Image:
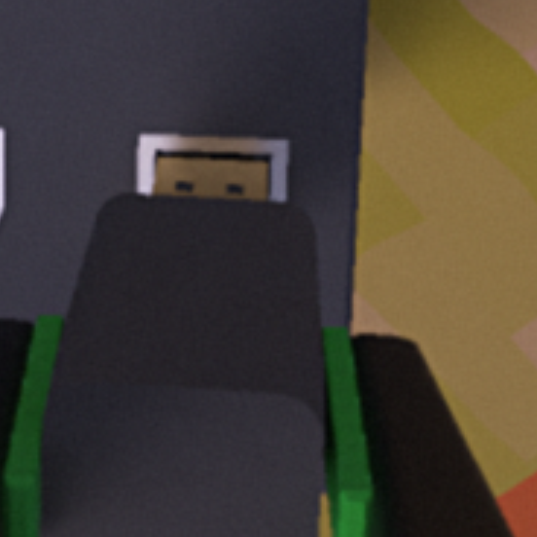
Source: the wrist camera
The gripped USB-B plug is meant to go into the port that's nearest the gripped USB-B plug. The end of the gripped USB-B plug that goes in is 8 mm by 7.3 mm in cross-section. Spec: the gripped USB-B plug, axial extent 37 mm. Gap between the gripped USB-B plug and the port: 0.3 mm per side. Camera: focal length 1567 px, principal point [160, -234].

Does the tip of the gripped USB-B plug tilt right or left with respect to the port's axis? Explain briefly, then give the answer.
Tip at [211, 206]
30 mm back along its center line: [187, 421]
If it were straight, that would be at [209, 469]
The difference has a component of 21.7 px left
At about 18.36 px/mm, that's 21.7 / 18.36 = 1.2 mm
Its back end leans asin(1.2 / 30) = 2° that way, so its tip points right
=> right
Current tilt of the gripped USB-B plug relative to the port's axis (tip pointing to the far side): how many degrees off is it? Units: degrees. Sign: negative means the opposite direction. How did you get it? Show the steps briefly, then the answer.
Tip at [211, 206]
30 mm back along its center line: [187, 421]
If it were straight, that would be at [209, 469]
The difference has a component of 45.1 px to the near side
At about 16.35 px/mm, that's 45.1 / 16.35 = 2.8 mm
Its back end leans asin(2.8 / 30) = 5° that way, so its tip points to the far side
=> 5
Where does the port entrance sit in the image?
[211, 201]
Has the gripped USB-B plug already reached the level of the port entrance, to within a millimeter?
yes
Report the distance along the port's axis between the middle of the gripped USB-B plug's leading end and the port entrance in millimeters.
0.6 mm
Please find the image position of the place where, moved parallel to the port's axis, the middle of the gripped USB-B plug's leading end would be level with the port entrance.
[211, 202]
